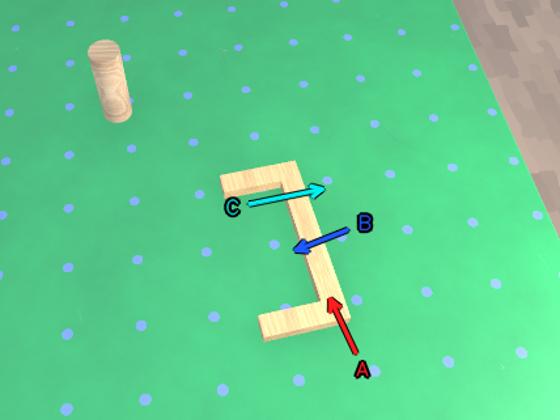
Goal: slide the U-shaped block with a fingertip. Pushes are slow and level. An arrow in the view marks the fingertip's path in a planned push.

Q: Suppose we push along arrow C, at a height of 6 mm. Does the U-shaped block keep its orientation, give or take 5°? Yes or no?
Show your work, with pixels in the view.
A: The push goes from (249, 204) to (322, 189).
In the view, it goes mostly right.
The center of mass is at (293, 241).
The push's line passes above the center of mass.
Pushing right, above the center of mass, turns it clockwise.
Answer: No
